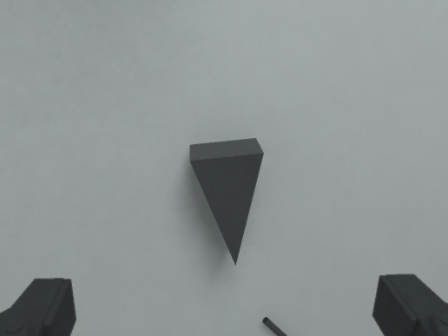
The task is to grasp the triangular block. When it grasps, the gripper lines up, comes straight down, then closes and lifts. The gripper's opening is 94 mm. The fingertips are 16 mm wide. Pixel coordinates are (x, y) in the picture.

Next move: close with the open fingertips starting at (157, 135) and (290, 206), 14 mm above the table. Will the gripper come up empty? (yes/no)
no
